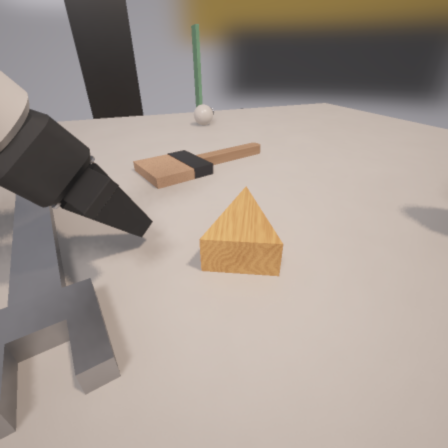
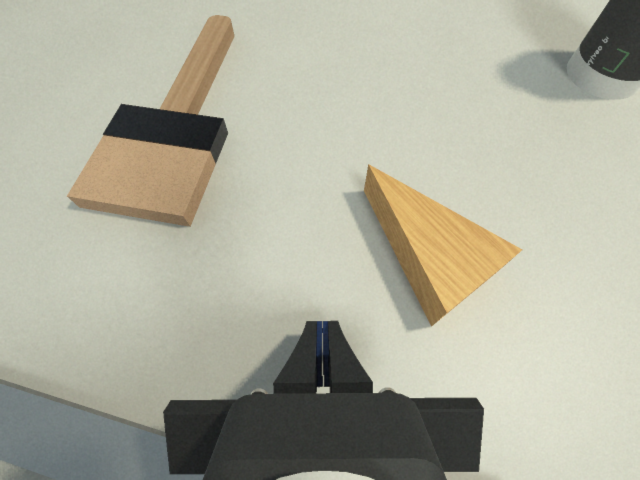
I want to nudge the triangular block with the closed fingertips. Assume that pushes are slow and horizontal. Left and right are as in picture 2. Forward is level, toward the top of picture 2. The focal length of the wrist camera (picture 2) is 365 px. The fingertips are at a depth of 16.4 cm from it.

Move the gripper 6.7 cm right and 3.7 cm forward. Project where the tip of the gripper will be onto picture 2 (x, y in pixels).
(458, 259)

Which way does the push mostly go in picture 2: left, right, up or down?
right

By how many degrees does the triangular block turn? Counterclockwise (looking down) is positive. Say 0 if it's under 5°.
39

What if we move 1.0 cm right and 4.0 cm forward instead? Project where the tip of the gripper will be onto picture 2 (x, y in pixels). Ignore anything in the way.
(342, 253)

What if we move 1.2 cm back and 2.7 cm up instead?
(322, 350)

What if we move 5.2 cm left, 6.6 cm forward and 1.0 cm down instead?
(229, 217)
